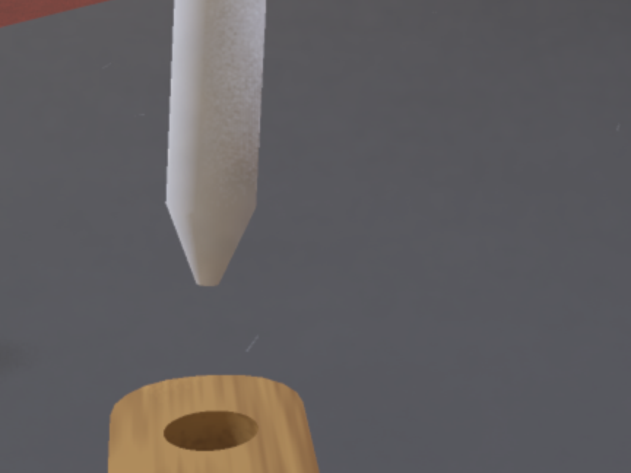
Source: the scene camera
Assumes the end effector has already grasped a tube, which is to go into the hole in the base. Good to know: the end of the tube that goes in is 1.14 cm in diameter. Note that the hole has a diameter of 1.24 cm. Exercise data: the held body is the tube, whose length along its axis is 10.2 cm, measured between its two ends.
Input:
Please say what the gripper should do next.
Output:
Swing the tube's upper end 5° left and 6° toward the camera, pivoting on its bottom. Move the tube 0.9 mm toward the camera. Then push it straight in.

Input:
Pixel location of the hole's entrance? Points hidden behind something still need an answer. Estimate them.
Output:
[211, 430]

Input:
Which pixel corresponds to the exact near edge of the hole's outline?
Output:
[211, 450]

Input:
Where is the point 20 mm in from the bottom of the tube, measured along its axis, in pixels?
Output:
[214, 128]

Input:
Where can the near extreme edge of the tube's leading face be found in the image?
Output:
[207, 286]

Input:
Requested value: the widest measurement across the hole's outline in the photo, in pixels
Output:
95

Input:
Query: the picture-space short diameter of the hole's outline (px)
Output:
40

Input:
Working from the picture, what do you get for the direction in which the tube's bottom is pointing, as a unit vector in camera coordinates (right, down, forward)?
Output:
[-0.06, 0.99, 0.13]

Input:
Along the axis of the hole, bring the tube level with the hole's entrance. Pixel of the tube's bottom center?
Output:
[213, 427]

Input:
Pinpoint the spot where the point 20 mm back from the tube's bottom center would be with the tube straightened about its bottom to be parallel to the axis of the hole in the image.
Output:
[201, 132]

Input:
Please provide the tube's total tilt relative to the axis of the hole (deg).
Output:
8
